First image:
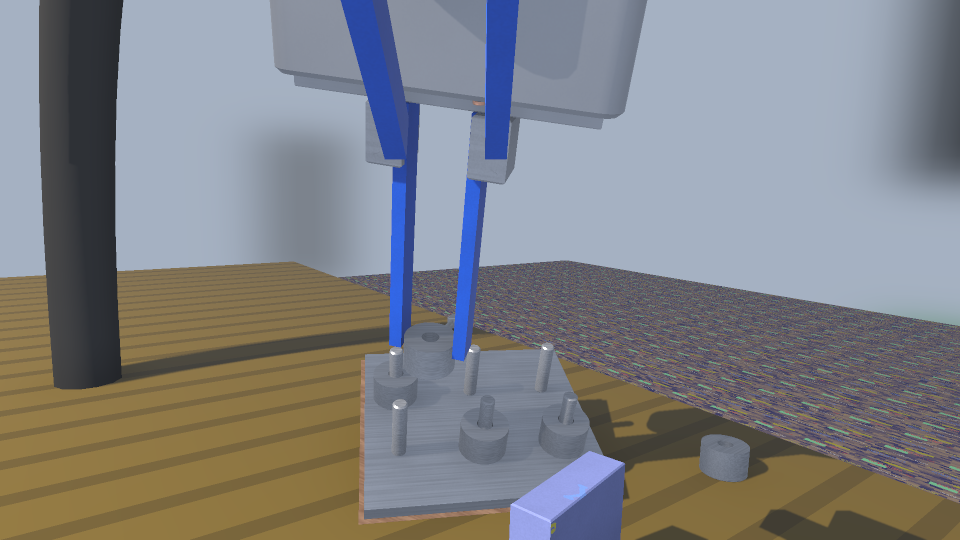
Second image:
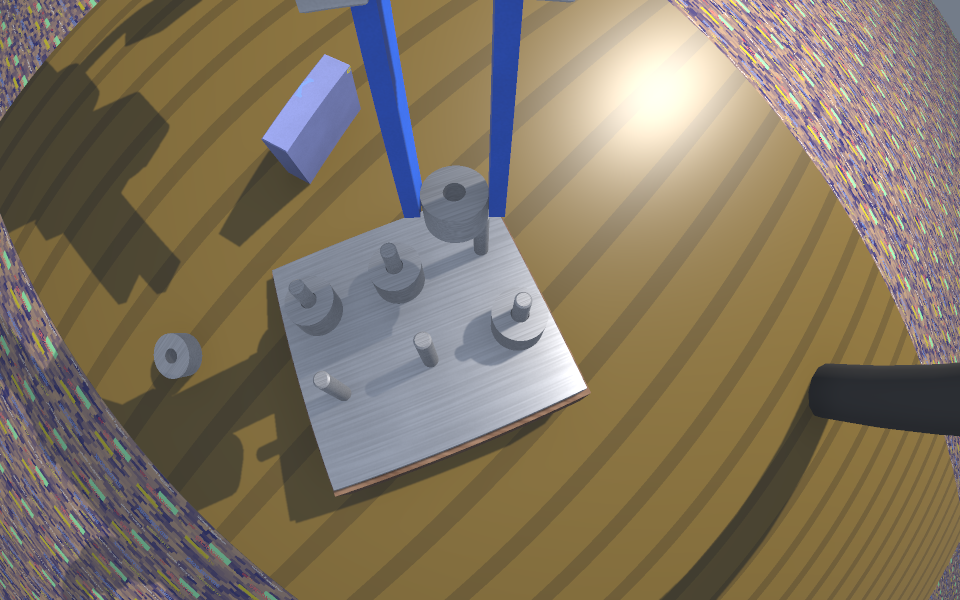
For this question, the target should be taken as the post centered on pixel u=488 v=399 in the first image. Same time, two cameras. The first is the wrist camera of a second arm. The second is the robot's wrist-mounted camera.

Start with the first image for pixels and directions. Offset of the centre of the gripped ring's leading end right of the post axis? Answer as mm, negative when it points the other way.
-33.4
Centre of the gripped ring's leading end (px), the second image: (456, 215)
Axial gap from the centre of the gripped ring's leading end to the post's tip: 19.2 mm
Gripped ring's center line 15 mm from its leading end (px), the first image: (430, 340)
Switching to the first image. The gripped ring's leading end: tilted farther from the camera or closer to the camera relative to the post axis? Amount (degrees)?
0 deg
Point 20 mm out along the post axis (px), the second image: (379, 227)
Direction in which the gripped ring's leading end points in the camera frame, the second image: [0.00, 0.37, 0.93]
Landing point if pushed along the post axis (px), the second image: (458, 238)
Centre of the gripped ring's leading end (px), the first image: (428, 364)
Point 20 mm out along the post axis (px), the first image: (491, 369)
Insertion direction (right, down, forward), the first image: [-0.09, 0.88, 0.47]
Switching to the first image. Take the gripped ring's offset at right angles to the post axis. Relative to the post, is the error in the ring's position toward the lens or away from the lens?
Away from the lens
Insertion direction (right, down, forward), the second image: [0.00, 0.37, 0.93]
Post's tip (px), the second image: (387, 249)
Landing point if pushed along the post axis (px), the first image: (427, 392)
